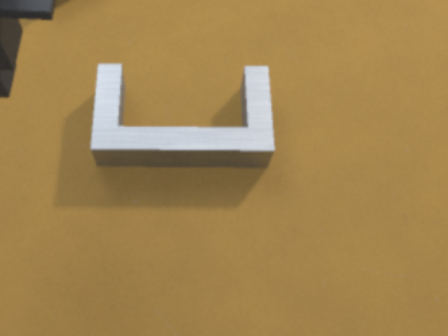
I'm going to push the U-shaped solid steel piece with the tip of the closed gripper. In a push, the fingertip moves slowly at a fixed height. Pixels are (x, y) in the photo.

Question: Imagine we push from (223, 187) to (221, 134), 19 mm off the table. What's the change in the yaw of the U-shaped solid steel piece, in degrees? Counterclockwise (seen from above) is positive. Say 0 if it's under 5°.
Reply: 19
